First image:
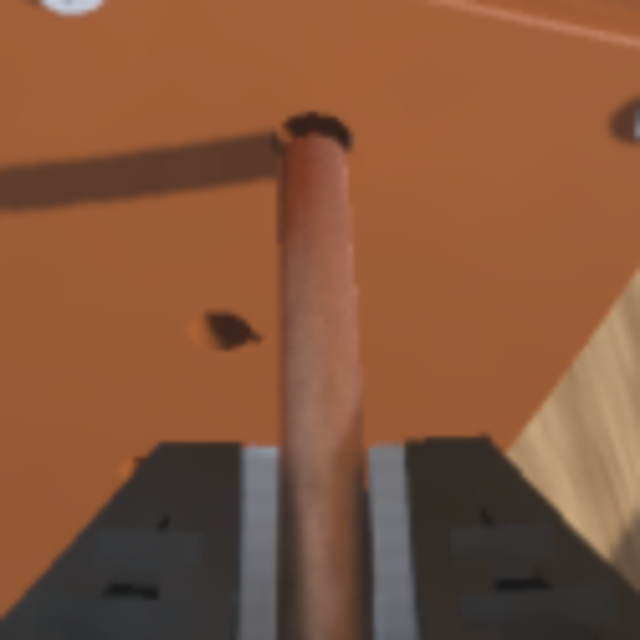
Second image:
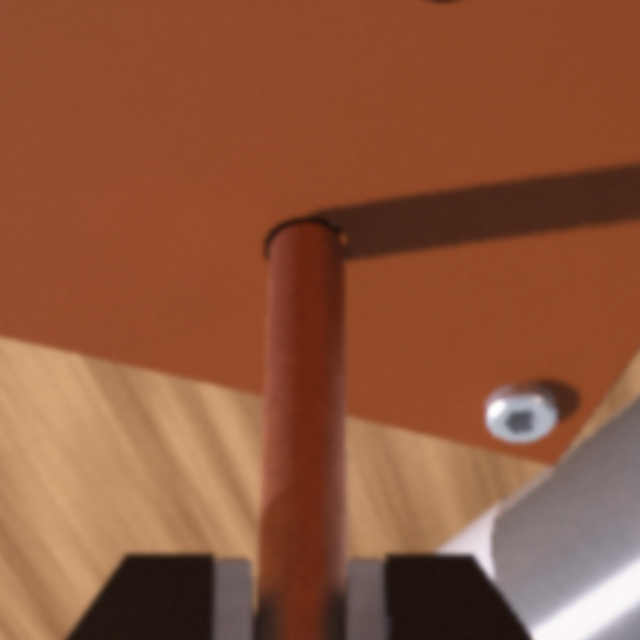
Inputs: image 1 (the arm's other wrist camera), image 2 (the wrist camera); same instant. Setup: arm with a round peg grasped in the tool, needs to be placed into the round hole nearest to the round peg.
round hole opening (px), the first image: x=312, y=141
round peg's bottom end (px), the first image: x=311, y=159
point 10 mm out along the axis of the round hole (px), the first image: x=313, y=244
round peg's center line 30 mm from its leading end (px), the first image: x=324, y=528
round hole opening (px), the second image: x=306, y=248
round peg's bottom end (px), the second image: x=307, y=251
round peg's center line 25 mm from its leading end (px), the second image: x=302, y=582
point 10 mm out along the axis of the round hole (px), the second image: x=307, y=365
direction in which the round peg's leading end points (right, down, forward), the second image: [0.01, -0.81, 0.58]
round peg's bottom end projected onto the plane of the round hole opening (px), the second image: x=307, y=240
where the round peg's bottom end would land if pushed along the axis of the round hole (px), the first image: x=311, y=149
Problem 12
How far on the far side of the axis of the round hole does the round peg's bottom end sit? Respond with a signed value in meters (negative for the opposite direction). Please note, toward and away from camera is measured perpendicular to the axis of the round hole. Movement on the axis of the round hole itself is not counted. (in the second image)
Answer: -0.001
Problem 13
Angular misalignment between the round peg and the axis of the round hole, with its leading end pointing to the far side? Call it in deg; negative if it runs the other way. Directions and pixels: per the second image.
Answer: 0
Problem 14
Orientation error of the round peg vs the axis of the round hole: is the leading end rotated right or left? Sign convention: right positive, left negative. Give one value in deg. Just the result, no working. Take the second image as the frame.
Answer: 1
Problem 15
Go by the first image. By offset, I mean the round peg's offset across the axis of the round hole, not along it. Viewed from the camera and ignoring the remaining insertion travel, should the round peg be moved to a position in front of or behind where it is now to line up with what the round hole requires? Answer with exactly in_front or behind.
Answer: in_front
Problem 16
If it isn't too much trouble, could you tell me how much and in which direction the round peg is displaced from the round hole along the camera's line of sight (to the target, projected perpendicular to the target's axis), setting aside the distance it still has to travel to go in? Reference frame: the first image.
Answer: 1 mm away from the camera
